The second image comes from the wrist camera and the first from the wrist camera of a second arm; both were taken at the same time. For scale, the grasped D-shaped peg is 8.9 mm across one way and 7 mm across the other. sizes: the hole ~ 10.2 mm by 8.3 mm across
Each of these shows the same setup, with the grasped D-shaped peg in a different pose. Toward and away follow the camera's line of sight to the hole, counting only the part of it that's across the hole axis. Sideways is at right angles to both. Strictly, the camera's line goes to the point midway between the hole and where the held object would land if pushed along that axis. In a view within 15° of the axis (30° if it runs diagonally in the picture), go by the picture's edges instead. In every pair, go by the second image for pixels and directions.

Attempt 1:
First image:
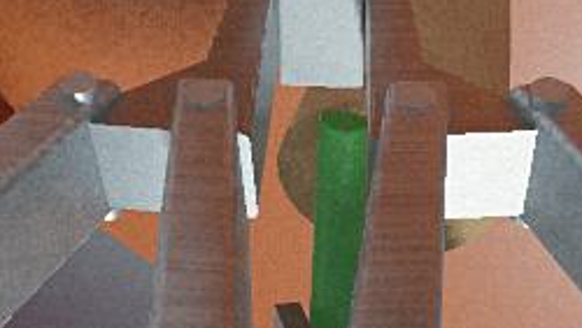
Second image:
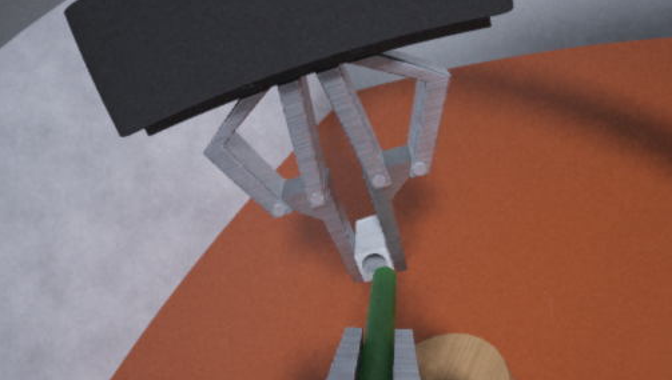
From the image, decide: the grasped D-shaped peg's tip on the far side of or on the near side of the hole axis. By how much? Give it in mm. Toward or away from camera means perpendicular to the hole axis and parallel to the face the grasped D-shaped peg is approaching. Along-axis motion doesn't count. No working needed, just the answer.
0.3 mm to the near side

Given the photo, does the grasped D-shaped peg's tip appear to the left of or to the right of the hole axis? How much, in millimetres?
3.6 mm right

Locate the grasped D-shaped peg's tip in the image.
[384, 276]

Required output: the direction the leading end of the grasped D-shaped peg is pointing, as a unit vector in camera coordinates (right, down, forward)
[-0.02, -0.41, 0.91]

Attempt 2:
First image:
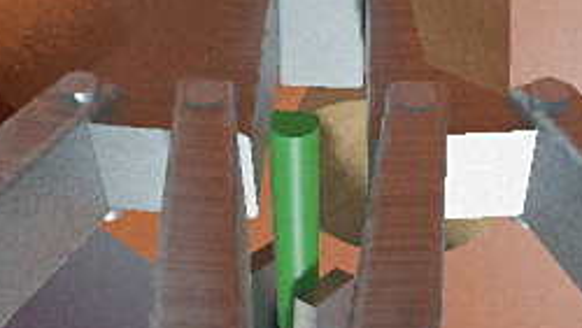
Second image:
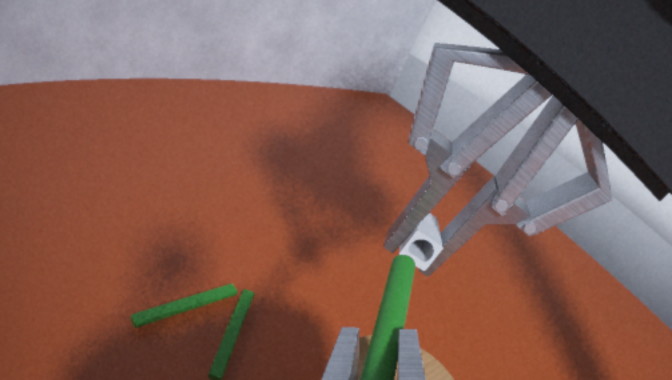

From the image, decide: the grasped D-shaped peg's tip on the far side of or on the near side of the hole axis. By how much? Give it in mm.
0.4 mm to the near side

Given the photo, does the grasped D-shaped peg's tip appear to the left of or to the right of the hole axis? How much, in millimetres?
6.8 mm left

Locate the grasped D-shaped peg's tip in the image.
[403, 264]

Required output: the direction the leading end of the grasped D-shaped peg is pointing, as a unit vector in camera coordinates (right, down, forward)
[0.10, -0.51, 0.85]

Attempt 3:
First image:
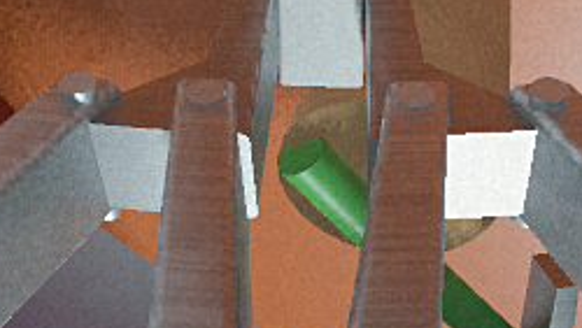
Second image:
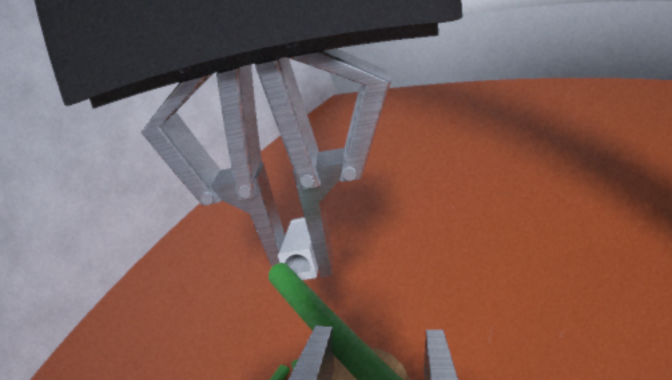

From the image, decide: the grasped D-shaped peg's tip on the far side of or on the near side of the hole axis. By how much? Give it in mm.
2.5 mm to the near side

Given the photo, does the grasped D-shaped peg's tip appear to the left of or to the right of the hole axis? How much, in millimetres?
5.7 mm left

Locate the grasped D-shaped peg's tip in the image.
[279, 273]

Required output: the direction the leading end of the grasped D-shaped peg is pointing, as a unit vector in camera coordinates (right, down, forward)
[-0.64, -0.44, 0.64]

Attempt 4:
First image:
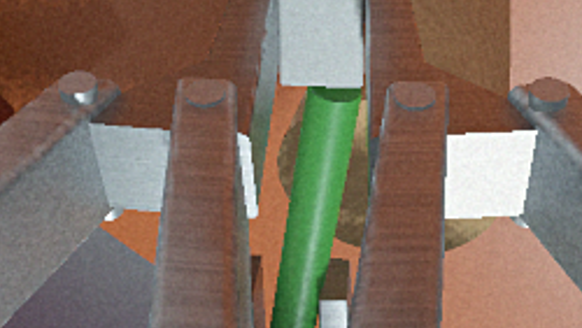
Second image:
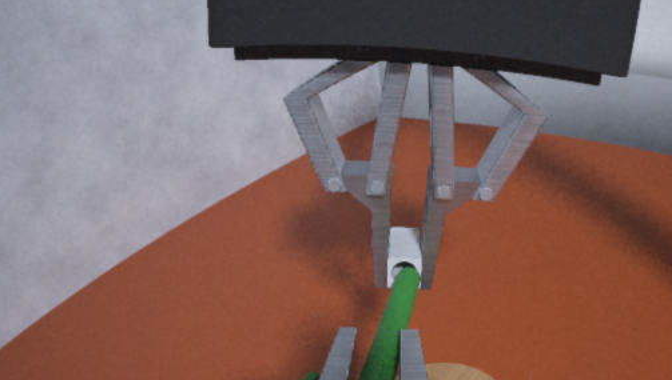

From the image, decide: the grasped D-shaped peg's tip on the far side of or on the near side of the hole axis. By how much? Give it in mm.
0.1 mm to the far side

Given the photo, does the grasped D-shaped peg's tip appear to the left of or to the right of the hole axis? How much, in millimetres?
1.8 mm right

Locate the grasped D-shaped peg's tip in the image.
[409, 277]

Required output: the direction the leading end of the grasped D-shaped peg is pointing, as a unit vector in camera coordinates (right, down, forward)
[0.13, -0.40, 0.91]
